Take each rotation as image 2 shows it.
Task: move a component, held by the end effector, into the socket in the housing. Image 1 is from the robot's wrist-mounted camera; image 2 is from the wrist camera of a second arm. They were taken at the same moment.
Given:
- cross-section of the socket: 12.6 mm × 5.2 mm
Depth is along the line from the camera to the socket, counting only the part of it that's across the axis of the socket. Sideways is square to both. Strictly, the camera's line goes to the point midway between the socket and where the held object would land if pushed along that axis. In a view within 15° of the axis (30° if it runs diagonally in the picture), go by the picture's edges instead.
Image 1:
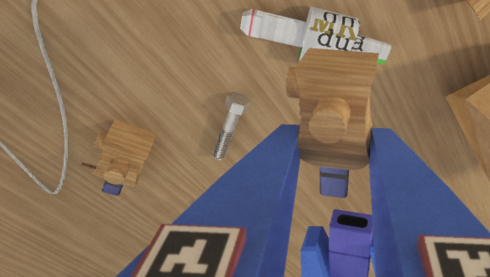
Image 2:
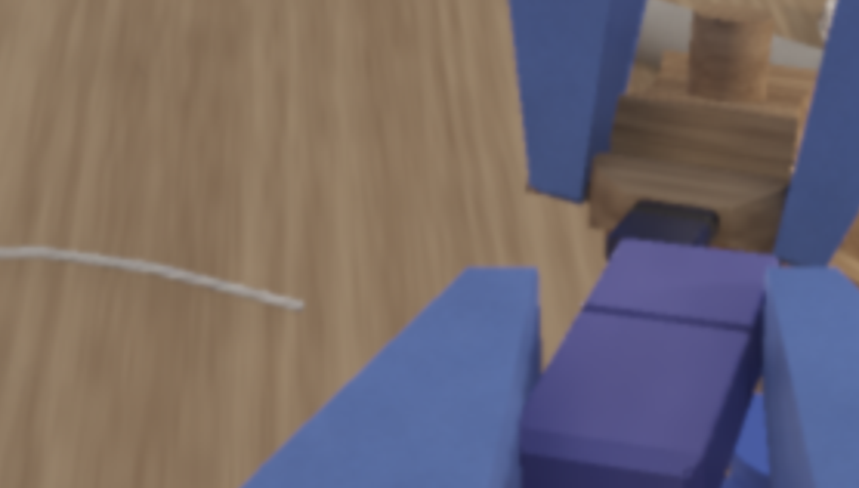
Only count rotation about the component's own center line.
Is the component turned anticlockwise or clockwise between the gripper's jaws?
anticlockwise
